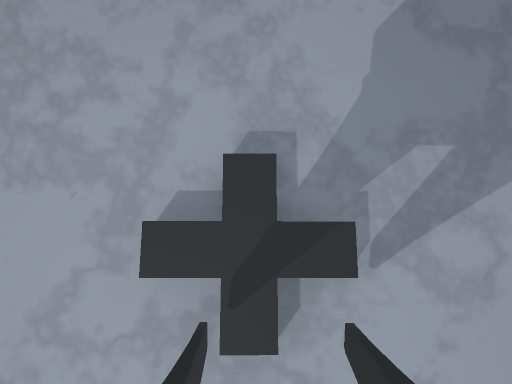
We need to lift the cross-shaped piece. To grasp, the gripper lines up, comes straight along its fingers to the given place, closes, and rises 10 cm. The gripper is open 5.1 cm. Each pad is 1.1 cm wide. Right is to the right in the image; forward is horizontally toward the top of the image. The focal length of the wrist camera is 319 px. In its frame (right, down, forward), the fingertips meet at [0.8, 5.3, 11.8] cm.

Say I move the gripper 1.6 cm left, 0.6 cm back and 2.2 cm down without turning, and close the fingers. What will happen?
It's held firmly, and lifts cleanly.

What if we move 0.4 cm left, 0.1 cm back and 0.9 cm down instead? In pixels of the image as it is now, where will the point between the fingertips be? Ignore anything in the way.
[264, 332]

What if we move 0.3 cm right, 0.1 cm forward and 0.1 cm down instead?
[283, 330]

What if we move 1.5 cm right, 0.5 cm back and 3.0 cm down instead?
[303, 328]

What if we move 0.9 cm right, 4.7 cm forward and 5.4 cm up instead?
[332, 183]

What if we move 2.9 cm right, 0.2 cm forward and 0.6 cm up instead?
[360, 334]

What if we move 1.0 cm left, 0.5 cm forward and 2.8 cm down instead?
[249, 307]
